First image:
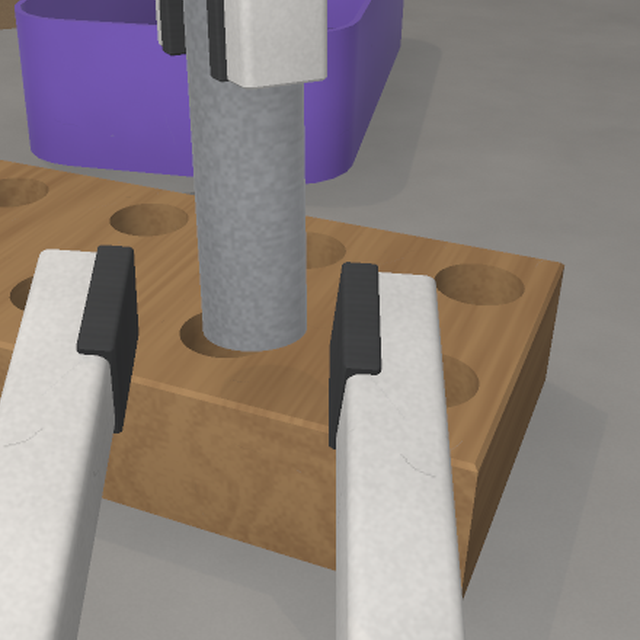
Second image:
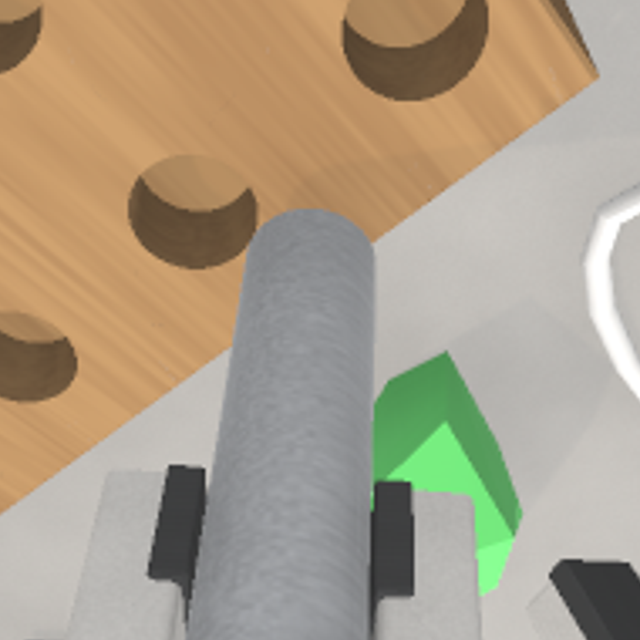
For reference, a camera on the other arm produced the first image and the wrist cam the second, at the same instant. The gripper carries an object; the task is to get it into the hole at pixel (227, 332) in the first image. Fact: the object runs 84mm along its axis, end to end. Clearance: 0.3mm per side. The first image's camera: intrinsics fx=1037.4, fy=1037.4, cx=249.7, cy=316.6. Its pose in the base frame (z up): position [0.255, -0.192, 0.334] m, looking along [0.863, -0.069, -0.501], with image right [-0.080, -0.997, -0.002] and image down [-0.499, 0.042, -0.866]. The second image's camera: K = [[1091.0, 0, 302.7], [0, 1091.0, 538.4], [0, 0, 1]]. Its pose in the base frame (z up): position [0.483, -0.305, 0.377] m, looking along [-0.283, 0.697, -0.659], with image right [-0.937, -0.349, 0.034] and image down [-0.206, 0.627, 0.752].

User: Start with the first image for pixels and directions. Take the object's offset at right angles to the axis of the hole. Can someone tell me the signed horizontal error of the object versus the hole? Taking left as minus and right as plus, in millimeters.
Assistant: +5.9 mm

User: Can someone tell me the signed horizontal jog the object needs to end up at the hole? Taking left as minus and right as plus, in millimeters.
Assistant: -5.9 mm

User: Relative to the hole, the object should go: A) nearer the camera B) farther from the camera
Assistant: B

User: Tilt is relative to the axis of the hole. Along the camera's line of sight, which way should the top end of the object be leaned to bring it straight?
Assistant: Toward the camera

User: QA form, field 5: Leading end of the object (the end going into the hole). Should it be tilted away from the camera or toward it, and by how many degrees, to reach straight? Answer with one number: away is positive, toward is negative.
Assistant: 5°

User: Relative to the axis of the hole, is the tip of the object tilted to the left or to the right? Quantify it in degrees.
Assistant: Right, 2 degrees

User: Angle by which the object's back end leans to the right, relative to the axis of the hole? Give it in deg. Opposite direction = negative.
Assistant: -2

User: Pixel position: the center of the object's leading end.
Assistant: [255, 327]

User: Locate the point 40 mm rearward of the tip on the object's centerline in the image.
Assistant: [248, 139]

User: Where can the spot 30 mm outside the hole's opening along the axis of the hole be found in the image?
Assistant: [226, 212]

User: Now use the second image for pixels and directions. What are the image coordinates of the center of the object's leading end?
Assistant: [310, 266]

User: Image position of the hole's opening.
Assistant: [193, 214]

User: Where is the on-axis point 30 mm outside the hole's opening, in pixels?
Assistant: [186, 323]

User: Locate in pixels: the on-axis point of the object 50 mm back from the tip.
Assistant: [291, 482]

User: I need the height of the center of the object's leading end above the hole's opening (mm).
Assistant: 12.4 mm

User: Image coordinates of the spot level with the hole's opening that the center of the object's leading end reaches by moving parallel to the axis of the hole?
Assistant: [308, 224]

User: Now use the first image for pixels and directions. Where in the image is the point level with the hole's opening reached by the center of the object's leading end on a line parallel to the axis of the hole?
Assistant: [255, 377]

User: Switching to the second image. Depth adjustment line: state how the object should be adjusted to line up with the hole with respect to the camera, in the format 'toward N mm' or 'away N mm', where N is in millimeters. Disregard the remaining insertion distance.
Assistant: toward 1.7 mm

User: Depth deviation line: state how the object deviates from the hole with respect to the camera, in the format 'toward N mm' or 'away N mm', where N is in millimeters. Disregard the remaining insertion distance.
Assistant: away 1.7 mm
